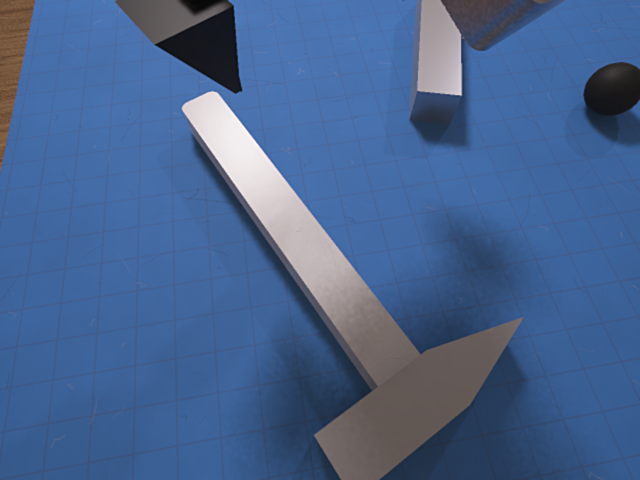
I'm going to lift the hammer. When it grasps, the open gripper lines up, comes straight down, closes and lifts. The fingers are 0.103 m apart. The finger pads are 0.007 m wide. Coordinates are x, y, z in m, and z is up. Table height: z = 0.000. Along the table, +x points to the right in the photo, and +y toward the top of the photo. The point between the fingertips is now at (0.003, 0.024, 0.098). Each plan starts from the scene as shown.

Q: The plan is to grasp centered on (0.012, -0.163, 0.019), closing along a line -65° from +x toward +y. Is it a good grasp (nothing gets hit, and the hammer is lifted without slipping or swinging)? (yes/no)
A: no

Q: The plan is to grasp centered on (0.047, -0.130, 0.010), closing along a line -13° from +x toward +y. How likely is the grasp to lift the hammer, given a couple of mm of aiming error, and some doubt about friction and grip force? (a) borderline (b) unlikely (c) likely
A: a
